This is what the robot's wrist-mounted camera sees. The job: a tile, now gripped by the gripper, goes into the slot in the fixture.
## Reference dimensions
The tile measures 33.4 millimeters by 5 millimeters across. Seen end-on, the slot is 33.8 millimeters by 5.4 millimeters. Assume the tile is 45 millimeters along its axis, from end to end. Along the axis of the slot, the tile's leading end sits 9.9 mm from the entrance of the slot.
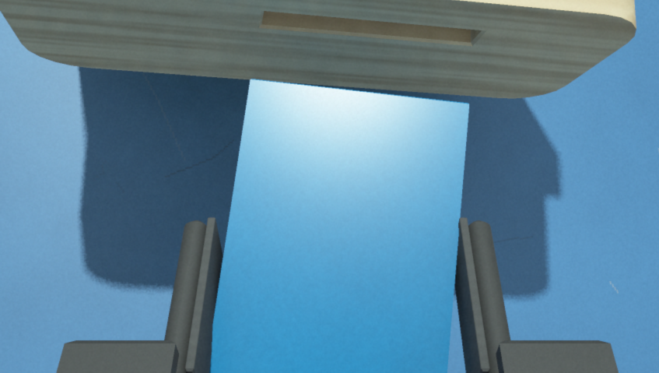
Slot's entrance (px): [372, 29]
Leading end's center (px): [359, 96]
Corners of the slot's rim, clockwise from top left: [264, 12], [483, 31], [470, 45], [261, 27]
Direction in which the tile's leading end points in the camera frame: [0.12, -0.97, 0.22]
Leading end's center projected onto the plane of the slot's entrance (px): [359, 36]
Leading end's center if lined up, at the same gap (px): [372, 90]
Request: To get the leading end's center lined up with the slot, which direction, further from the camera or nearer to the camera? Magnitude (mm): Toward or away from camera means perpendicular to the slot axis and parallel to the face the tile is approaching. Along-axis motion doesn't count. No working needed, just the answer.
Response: Nearer, 2.6 mm
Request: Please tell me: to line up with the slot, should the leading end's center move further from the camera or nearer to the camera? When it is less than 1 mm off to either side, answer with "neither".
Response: Nearer
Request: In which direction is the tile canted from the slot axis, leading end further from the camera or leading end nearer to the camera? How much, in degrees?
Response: Further, 1.2°
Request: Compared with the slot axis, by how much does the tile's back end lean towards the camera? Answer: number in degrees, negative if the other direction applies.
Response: 1.2
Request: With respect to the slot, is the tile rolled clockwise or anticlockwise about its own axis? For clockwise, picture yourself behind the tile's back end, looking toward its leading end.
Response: Anticlockwise
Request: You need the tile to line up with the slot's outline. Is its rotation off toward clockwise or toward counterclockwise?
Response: It's off toward counterclockwise.
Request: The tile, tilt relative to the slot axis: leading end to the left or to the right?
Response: Right
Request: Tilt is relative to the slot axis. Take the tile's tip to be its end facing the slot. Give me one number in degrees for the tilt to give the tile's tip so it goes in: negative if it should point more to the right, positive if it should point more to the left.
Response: +5.8°
